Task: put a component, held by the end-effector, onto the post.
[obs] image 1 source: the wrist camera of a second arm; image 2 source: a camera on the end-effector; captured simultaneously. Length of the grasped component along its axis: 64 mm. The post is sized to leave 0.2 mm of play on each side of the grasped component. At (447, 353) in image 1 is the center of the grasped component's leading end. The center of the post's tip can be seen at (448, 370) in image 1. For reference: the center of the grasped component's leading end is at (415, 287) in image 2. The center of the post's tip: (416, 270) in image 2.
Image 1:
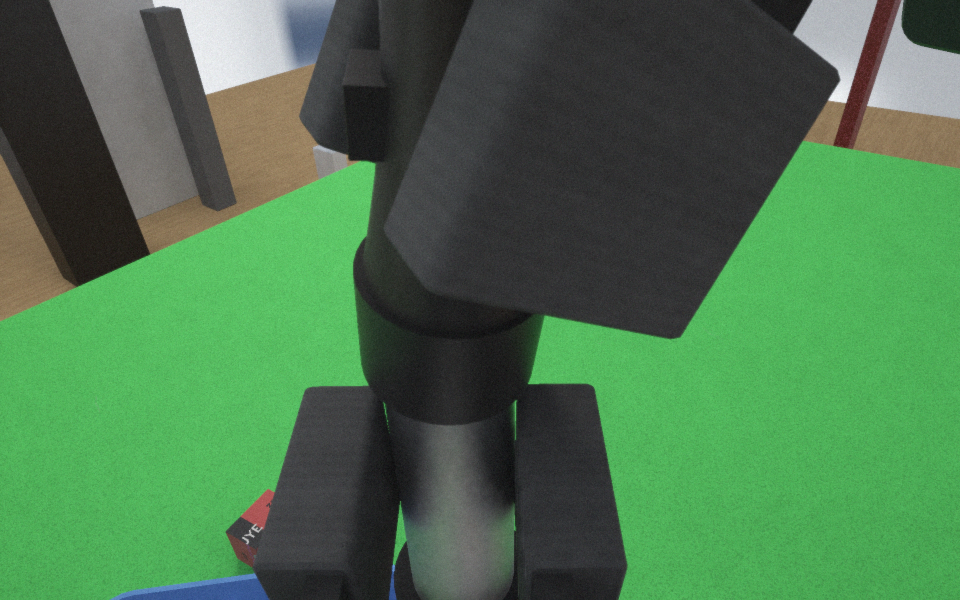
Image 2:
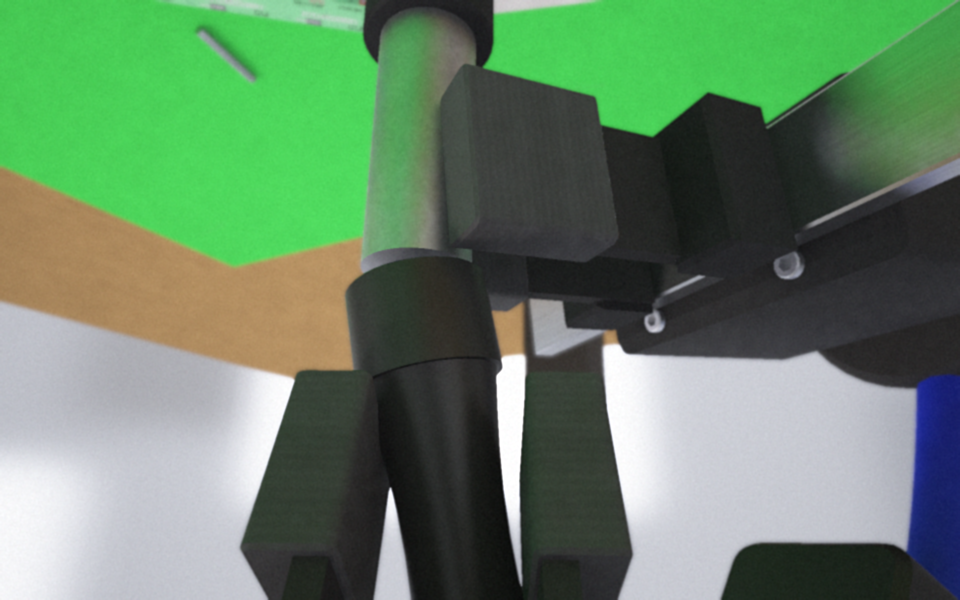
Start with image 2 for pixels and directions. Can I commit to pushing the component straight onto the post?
No. Tilt the component's rear end 11 degrees left and 3 degrees to the far side, pivoting on its leading end. Then push it straight on.
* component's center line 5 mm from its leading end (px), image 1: (449, 326)
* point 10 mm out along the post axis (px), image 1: (443, 305)
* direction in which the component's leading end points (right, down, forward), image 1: [-0.08, 0.71, 0.70]
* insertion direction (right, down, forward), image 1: [0.03, 0.82, 0.57]
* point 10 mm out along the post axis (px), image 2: (412, 334)
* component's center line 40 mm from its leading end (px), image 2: (463, 577)
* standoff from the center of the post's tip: 2.7 mm
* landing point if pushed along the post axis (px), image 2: (416, 270)
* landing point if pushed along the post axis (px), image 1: (449, 370)
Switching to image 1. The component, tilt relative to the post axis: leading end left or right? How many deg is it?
left, 5 degrees
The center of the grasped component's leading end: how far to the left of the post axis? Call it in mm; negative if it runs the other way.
-0.1
